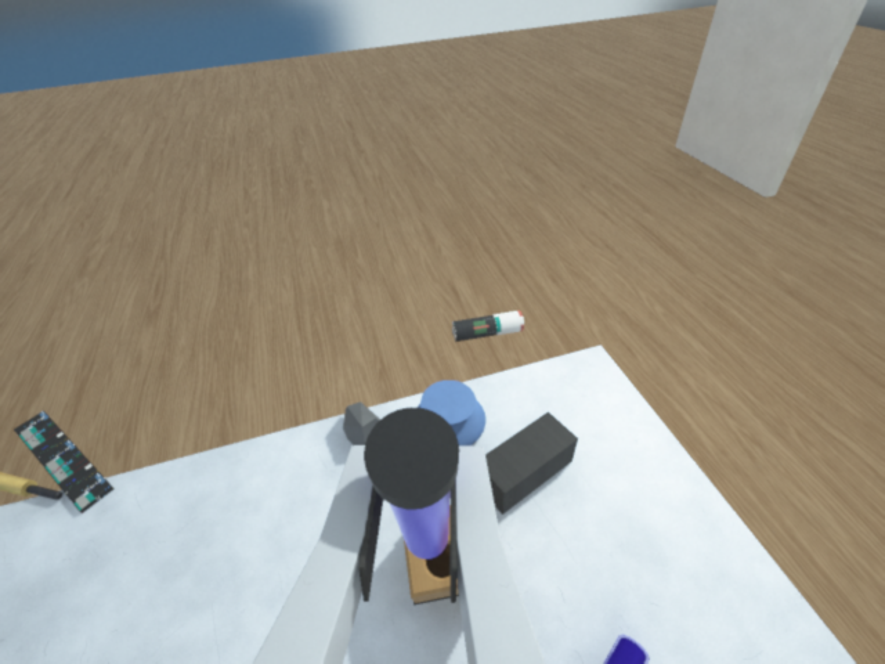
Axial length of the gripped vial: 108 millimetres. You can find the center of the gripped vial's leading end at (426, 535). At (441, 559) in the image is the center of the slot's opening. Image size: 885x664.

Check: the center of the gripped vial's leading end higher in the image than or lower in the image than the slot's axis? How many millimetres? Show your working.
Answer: Tip at (426, 535), slot at (441, 559)
Gap along the axis ≈ 84.2 mm
Pushed straight in, it lands at (431, 561)
Its miss has a component of 2.5 px toward the bottom of the picture
Scale that way ≈ 1.92 px/mm
Offset = 2.5 / 1.92 = 1.3 mm
Final answer: 1.3 mm lower
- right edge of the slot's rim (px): (458, 559)
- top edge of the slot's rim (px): (441, 541)
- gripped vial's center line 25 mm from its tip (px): (424, 523)
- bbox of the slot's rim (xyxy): [425, 541, 458, 577]
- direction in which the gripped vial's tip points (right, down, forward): [0.00, 0.54, 0.84]
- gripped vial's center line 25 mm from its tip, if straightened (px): (424, 523)
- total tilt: 0 deg
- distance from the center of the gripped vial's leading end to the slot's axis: 6.0 mm
